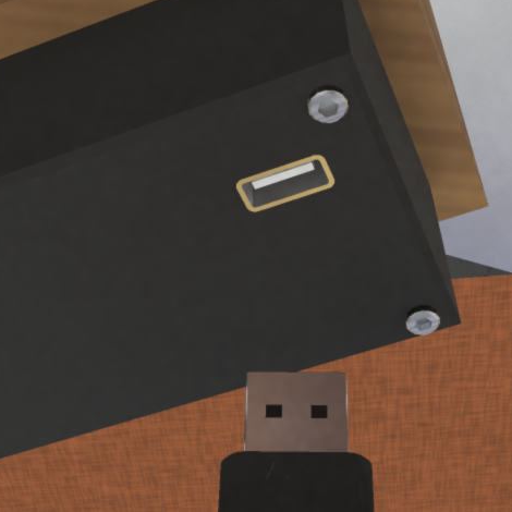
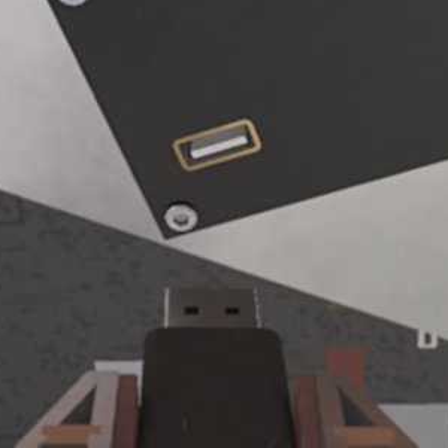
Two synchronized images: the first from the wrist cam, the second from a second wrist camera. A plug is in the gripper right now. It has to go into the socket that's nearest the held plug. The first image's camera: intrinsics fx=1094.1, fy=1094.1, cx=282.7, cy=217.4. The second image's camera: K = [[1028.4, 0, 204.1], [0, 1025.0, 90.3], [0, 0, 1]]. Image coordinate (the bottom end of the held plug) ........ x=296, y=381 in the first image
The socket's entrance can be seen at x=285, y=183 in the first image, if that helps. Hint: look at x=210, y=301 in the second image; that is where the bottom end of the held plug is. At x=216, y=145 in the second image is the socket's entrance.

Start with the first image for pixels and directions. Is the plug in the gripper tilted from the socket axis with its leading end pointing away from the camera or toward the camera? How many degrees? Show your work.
If it were straight, the plug would be seen about 48° from end-on
It's seen about 56° from end-on
Its back end leans 56 - 48 = 8° away from the camera, so its leading end points toward the camera
=> Toward, 8°

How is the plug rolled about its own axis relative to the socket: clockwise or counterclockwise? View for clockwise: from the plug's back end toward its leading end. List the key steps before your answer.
Across its leading end, its midline runs from x=247, y=380 to x=345, y=381
Matched to the socket, that would run from x=250, y=390 to x=343, y=371
So it's rolled about 21° clockwise
=> Clockwise

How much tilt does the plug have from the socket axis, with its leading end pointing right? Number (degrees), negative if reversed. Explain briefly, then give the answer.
Leading end at x=296, y=381
10 mm back along its center line: x=296, y=454
If it were straight, that would be at x=300, y=446
The difference has a component of 4.5 px left
At about 8.7 px/mm, that's 4.5 / 8.7 = 0.5 mm
Its back end leans asin(0.5 / 10) = 3° that way, so its leading end points right
=> 3
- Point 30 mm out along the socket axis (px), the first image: x=293, y=326
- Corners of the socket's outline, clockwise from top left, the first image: x=240, y=184, x=318, y=158, x=330, y=182, x=253, y=208
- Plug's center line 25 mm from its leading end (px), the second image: x=215, y=423
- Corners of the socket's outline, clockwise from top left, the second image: x=177, y=144, x=246, y=123, x=256, y=146, x=187, y=167
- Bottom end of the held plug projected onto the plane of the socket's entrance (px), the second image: x=217, y=145
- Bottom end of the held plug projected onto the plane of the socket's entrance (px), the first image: x=284, y=183
